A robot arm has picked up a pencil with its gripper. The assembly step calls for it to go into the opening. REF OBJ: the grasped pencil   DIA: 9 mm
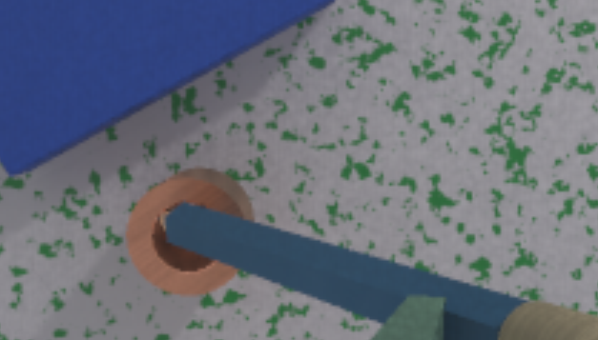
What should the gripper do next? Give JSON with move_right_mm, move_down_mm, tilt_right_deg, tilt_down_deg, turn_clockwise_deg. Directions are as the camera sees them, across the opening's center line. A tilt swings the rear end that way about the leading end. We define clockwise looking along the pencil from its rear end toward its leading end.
{"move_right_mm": 3.4, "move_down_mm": 5.8, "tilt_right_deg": -21, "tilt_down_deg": -1, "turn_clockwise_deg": 0}

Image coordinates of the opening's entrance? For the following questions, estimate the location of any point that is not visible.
x=188, y=237

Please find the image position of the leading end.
x=160, y=217

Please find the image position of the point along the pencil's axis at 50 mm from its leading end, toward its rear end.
x=254, y=248

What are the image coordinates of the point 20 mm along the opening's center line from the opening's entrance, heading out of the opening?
x=180, y=248

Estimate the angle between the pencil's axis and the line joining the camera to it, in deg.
17°

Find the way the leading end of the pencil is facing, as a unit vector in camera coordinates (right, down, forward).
[-0.55, -0.16, 0.82]

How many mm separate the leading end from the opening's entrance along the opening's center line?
Can't tell exactly when looking along the axis: roughly 0 to 24 mm. A side view would settle it.

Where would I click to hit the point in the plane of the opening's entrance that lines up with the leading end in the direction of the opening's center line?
x=169, y=209

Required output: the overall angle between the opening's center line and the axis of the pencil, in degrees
21°
